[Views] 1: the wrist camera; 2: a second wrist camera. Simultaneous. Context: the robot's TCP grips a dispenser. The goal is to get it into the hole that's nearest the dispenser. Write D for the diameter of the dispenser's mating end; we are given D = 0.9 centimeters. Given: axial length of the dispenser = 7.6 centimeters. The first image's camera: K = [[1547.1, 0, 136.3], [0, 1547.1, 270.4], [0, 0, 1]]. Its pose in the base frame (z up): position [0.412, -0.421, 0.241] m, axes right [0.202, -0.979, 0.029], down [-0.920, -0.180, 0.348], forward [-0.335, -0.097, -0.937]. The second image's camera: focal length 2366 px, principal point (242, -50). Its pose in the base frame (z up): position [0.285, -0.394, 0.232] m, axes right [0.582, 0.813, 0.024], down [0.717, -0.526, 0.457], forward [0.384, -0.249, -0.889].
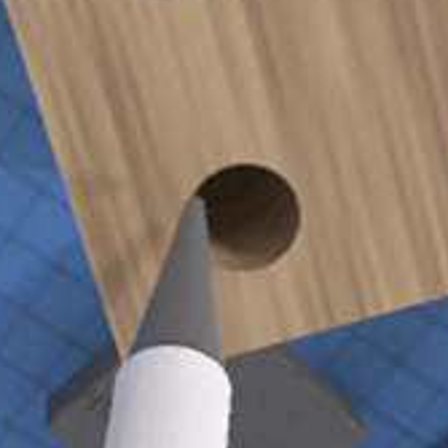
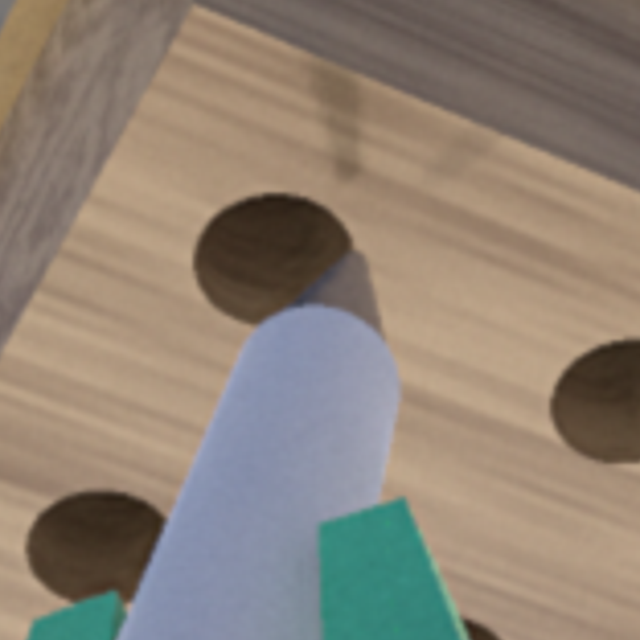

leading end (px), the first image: (194, 203)
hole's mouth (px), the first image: (243, 218)
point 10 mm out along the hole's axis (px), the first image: (253, 251)
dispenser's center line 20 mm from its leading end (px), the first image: (178, 339)
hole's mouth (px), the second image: (274, 261)
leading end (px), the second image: (355, 263)
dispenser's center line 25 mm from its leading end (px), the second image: (318, 379)
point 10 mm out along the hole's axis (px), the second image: (279, 346)
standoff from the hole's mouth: 3.3 mm
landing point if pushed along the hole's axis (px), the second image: (352, 236)
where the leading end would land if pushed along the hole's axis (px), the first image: (192, 193)
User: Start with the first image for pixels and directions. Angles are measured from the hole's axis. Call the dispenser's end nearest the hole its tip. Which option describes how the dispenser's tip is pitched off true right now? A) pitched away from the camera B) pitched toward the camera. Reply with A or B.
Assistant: B
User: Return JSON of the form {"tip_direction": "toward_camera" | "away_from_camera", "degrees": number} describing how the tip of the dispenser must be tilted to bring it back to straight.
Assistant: {"tip_direction": "away_from_camera", "degrees": 17}
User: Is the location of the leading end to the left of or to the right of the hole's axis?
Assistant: left
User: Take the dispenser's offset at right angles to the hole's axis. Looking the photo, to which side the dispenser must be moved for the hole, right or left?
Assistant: Right
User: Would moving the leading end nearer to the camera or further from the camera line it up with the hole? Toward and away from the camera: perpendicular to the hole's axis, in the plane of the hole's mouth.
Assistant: further
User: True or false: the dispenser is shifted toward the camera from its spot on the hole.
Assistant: True
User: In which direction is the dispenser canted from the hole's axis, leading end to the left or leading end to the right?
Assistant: right
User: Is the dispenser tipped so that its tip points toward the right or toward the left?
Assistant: Its tip points toward the right.
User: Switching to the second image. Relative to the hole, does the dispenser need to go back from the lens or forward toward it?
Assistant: Back from the lens, 1.5 mm.
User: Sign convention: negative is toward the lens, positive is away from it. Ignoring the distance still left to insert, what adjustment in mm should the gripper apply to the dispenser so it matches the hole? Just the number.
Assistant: 1.5
